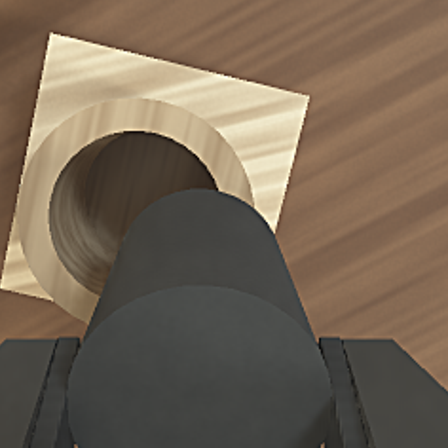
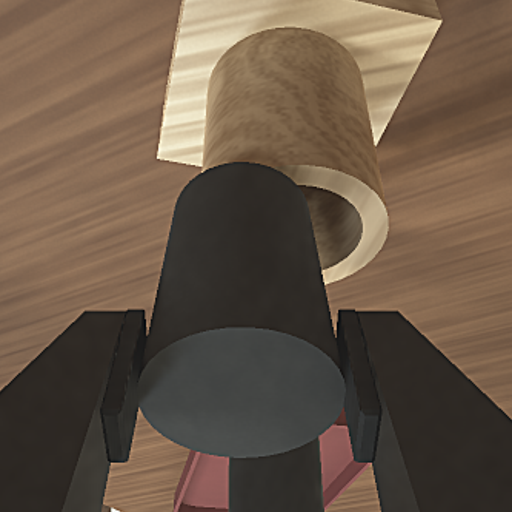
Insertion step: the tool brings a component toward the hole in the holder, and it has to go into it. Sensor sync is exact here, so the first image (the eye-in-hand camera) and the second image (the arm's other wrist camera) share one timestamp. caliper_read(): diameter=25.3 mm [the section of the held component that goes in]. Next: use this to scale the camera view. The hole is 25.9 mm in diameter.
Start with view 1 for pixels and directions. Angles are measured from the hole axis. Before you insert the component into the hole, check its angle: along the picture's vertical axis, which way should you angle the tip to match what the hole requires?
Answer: Down

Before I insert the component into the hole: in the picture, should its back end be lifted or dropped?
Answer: Lifted

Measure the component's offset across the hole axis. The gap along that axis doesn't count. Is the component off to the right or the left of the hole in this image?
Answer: The right

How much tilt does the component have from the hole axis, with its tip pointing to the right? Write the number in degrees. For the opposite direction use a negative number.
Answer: 0

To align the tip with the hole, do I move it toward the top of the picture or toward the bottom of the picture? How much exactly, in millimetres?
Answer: Up, 6.7 mm
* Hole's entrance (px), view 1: [136, 219]
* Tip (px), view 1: [199, 267]
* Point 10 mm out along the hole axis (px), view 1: [130, 228]
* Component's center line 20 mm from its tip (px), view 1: [199, 327]
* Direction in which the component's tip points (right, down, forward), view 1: [0.00, -0.36, 0.93]
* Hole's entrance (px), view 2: [292, 234]
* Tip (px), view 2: [241, 219]
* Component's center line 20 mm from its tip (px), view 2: [241, 300]
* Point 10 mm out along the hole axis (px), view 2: [295, 277]
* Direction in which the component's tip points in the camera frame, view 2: [0.00, -0.63, 0.78]
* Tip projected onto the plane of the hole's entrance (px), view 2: [241, 209]
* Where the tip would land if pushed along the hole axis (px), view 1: [199, 264]

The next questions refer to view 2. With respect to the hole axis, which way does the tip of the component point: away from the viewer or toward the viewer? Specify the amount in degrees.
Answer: Away, 11 deg

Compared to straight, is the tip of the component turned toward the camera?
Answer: No
